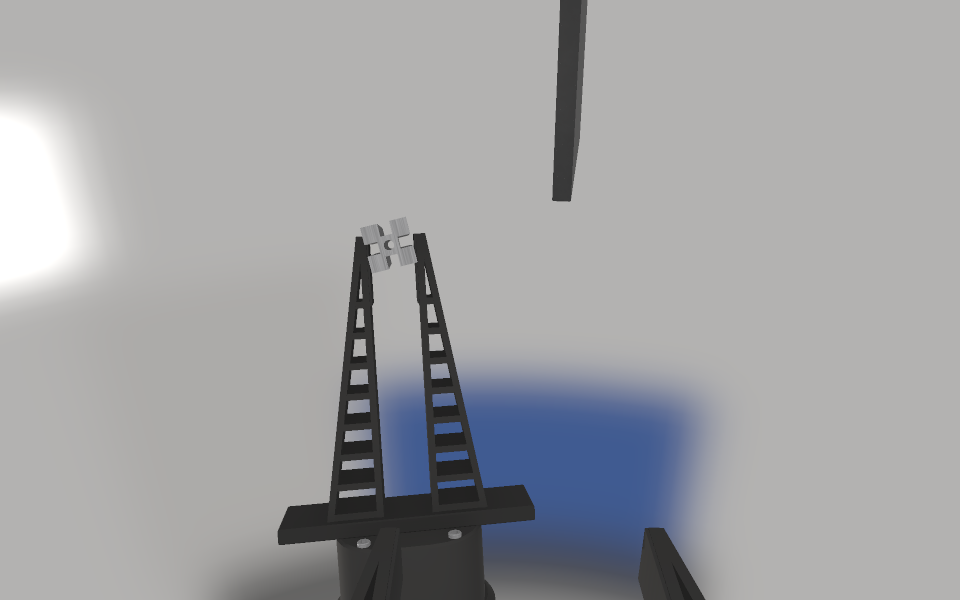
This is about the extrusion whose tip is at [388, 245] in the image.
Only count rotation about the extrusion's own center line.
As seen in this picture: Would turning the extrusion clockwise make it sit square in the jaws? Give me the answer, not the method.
Yes

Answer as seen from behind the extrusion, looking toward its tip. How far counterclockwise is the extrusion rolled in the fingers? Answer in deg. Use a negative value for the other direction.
-11

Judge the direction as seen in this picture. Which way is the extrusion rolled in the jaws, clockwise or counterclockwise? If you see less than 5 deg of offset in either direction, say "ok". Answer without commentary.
Counterclockwise
